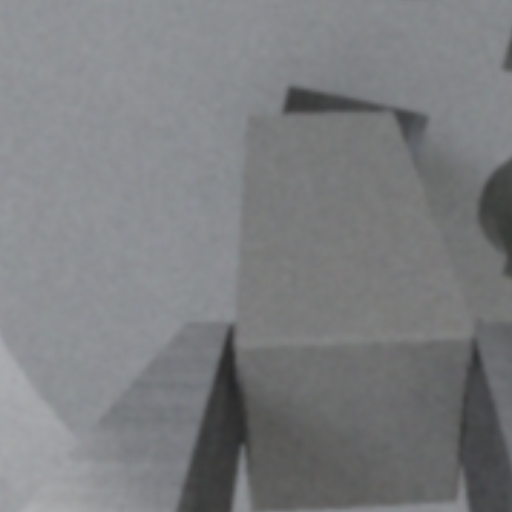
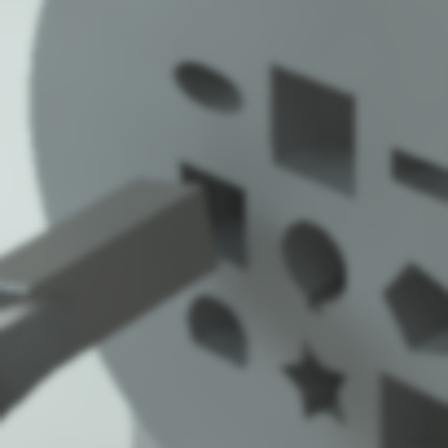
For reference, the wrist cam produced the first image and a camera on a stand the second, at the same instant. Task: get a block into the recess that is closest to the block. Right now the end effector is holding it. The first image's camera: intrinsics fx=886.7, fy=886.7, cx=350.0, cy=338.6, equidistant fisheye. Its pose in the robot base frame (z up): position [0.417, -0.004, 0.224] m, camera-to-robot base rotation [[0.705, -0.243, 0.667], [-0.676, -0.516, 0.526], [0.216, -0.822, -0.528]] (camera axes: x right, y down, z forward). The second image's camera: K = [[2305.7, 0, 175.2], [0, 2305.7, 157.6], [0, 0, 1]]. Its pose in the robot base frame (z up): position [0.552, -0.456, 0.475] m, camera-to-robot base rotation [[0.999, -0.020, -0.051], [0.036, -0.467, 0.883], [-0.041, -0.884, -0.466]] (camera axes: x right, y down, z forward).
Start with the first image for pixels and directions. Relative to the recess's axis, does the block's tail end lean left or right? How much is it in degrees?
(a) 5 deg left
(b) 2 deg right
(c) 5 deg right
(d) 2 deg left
c

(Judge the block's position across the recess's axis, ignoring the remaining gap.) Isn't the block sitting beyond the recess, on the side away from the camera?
No

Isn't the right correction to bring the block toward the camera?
No

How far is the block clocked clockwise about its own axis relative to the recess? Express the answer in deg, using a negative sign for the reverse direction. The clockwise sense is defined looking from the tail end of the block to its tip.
-12

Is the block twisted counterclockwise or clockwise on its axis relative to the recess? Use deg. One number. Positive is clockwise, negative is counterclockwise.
-12

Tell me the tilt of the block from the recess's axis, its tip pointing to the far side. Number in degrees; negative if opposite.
-1

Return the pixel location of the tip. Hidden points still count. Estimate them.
[321, 177]

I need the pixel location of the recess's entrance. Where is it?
[343, 165]

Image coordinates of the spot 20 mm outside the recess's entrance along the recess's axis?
[342, 210]

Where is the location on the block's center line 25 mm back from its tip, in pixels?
[330, 244]

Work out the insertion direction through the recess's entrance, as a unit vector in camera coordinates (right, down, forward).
[0.00, -0.54, 0.84]

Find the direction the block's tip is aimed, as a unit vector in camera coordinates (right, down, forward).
[-0.08, -0.55, 0.83]

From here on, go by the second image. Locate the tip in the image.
[179, 221]

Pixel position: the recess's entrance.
[213, 215]

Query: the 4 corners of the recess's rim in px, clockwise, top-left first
[178, 159], [245, 189], [247, 271], [182, 240]

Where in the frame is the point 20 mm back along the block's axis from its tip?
[131, 250]

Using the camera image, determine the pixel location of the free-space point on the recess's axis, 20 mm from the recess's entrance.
[160, 242]

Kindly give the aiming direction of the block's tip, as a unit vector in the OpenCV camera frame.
[0.66, -0.38, 0.65]

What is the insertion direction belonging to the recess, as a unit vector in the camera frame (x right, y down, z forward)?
[0.72, -0.35, 0.60]

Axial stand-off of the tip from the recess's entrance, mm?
8.9 mm

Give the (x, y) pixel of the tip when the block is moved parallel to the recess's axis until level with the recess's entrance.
[203, 209]

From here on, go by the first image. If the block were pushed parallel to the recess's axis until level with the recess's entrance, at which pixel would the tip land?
[322, 159]
